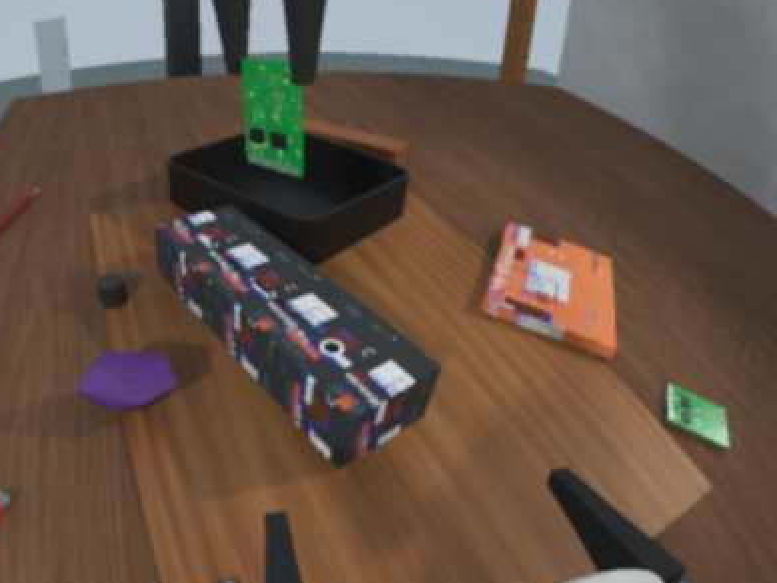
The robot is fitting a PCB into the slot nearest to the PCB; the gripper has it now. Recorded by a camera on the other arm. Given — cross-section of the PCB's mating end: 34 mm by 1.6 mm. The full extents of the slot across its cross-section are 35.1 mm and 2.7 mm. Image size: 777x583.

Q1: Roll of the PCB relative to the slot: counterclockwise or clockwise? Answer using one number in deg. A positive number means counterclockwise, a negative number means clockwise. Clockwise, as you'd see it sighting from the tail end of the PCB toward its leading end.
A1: 6
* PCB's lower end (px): [273, 168]
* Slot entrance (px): [272, 295]
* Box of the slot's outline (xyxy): [250, 277, 296, 315]
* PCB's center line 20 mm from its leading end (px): [271, 123]
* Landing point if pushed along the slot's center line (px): [269, 291]
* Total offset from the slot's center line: 3.9 mm
